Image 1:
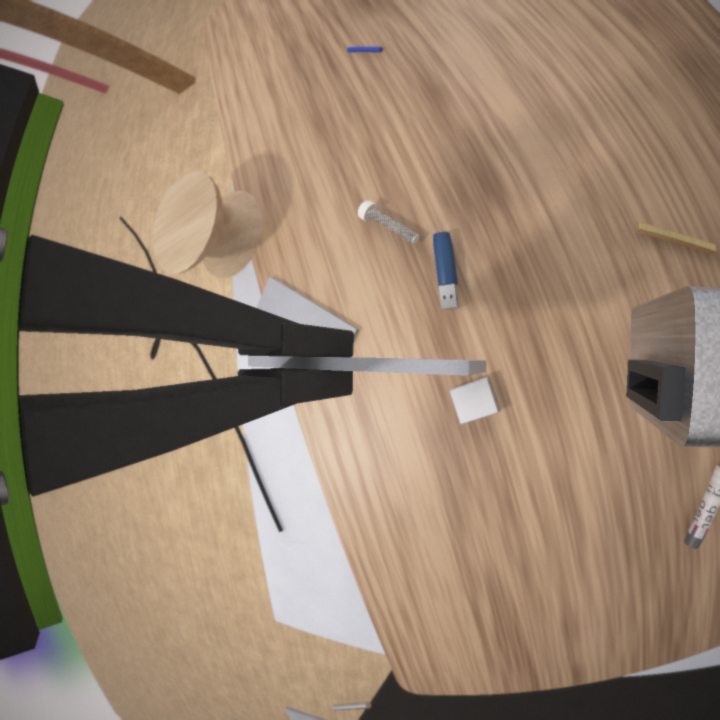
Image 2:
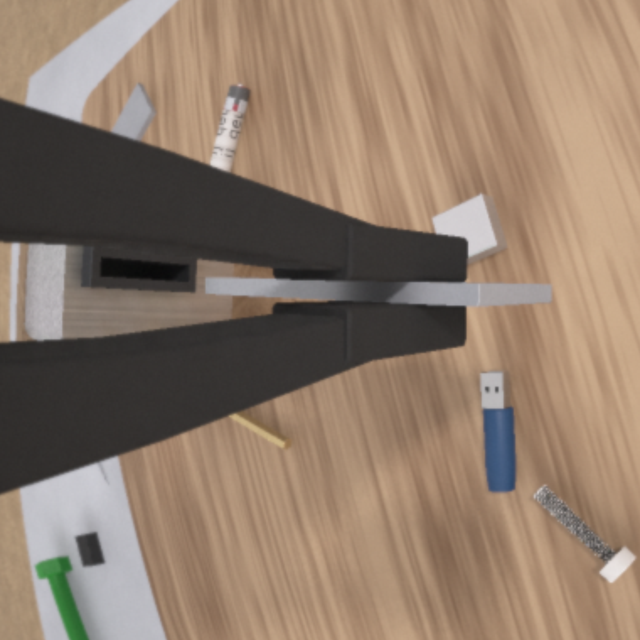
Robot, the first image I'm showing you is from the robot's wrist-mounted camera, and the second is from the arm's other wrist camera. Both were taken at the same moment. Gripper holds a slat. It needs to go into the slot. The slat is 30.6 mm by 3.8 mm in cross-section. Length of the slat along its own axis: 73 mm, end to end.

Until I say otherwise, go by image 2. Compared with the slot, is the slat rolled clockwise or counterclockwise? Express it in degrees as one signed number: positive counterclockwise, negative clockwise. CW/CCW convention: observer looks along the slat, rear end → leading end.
+3
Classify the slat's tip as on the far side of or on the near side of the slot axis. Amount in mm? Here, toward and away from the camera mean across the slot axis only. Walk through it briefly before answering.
Image 2: leading end at (253, 285), slot at (146, 270)
Image 1: leading end at (479, 366), slot at (641, 384)
Let g be the gap along the axis, d the offset away from image 2's camera, and s the offset downward in image 2
s ≈ 3.6 mm
In image 2 it looks 26.9 mm out along the axis: 0.52 g + 0.85 d - 0.01 s = 26.9
In image 1 it looks 46.0 mm out along the axis: 0.97 g + 0.26 d - 0.02 s = 46.0
Solving: g = 46.7 mm, d = 3.1 mm
So: 3.1 mm to the far side
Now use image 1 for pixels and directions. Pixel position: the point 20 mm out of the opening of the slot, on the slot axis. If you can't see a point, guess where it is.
(572, 383)
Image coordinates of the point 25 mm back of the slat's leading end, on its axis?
(398, 364)
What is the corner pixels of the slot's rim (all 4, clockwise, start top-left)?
(629, 370), (658, 380), (656, 404), (628, 388)
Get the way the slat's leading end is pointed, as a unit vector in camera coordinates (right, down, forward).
[0.89, 0.02, -0.45]
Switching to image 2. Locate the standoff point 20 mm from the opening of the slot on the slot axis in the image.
(183, 270)
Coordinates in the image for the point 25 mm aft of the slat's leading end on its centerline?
(325, 288)
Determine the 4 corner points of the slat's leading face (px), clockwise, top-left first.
(204, 277), (296, 278), (296, 292), (204, 293)
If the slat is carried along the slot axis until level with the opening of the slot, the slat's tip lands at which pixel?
(154, 282)
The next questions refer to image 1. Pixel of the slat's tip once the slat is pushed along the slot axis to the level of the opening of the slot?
(639, 371)
